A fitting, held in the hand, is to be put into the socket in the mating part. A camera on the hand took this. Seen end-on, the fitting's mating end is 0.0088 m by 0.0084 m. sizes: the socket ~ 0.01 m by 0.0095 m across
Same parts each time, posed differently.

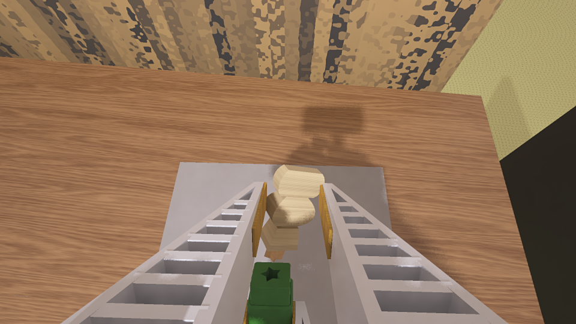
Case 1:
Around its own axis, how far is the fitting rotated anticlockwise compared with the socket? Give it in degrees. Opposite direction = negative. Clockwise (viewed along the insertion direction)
26
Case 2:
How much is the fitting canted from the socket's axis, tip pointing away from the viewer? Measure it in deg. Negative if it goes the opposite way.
2
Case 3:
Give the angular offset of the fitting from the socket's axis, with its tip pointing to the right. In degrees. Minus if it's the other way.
-17
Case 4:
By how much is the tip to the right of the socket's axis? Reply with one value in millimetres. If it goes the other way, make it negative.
1
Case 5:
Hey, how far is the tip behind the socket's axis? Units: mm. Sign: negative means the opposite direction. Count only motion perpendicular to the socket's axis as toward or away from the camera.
5

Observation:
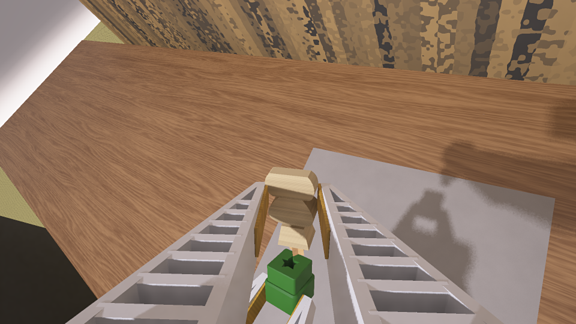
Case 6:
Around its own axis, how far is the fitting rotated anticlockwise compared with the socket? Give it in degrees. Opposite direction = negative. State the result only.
16
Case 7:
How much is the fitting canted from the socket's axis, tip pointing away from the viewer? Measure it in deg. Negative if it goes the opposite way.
9
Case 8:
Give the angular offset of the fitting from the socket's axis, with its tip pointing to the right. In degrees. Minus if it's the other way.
4
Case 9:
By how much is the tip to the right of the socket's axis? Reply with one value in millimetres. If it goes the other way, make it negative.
4
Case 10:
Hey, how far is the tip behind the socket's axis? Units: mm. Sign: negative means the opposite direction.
-3

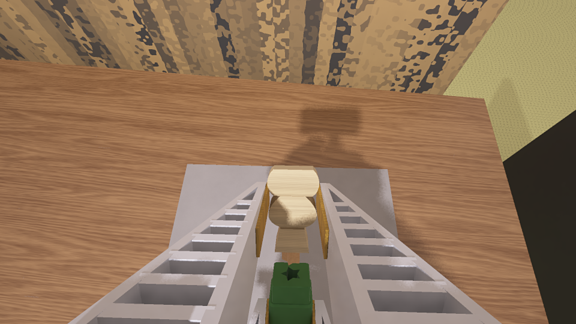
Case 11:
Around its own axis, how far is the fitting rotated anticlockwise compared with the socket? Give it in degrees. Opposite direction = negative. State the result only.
0
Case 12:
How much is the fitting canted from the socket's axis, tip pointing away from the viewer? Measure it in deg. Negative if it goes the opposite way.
0
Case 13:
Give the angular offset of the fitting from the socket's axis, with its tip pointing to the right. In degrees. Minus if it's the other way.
0
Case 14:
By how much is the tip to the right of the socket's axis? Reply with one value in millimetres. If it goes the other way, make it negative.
0
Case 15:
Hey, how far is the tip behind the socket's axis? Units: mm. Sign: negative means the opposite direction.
0

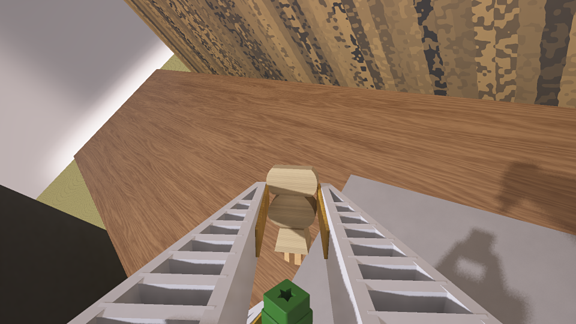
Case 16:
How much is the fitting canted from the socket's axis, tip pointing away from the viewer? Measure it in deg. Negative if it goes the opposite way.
0
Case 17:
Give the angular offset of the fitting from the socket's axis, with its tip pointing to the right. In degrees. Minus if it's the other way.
0
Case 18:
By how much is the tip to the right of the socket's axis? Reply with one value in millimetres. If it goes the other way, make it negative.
4
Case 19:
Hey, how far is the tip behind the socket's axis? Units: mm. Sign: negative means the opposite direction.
-4

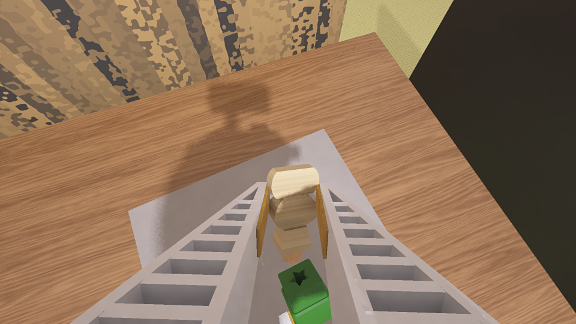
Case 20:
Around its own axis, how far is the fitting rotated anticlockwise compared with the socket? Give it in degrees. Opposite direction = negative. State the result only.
3
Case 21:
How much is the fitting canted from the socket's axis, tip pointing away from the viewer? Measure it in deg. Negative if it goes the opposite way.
-2
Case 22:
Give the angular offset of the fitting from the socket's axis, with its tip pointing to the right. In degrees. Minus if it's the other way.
-19
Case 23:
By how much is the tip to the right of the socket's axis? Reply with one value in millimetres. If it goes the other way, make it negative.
0
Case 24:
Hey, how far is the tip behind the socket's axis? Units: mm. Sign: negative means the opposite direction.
4

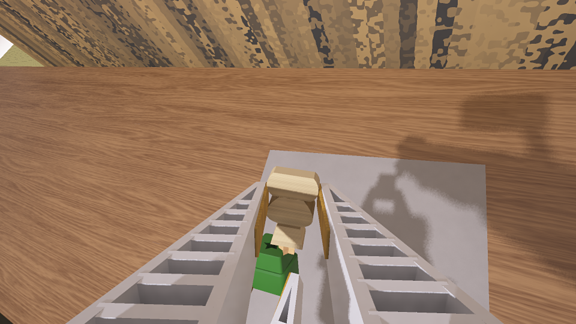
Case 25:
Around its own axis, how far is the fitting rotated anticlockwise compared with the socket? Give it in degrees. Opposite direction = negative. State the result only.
14
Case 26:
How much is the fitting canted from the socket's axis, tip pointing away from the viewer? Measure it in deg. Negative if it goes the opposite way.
13
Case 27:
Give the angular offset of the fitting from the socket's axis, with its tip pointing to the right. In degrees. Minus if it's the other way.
-7
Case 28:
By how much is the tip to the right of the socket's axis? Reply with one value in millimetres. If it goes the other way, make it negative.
8
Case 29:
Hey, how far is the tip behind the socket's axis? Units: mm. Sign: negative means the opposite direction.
-7

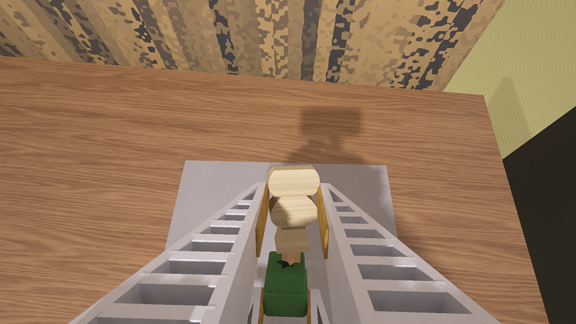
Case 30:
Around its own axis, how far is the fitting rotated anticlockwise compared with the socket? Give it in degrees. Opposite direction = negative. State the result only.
9
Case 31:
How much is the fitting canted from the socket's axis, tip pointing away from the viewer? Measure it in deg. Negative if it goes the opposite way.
0
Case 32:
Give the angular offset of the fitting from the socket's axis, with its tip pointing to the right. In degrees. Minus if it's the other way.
0
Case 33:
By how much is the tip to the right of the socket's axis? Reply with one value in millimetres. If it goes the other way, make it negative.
3
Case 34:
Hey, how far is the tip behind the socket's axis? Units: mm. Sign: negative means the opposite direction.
0

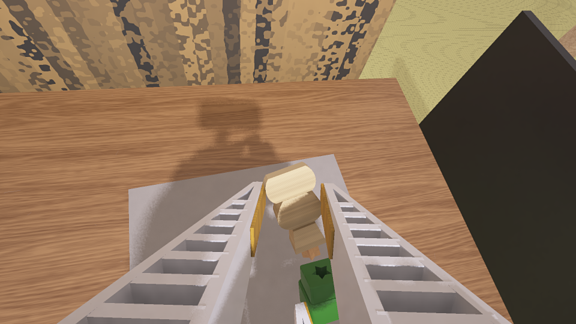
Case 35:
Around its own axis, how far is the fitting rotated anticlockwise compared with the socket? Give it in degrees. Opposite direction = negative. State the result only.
-3
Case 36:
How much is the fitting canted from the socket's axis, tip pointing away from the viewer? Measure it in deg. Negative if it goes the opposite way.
4
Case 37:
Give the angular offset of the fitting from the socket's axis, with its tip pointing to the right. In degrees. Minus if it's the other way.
11
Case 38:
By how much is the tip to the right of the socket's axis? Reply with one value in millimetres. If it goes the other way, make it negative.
-4
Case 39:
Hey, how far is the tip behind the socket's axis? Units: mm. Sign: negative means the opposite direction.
-2
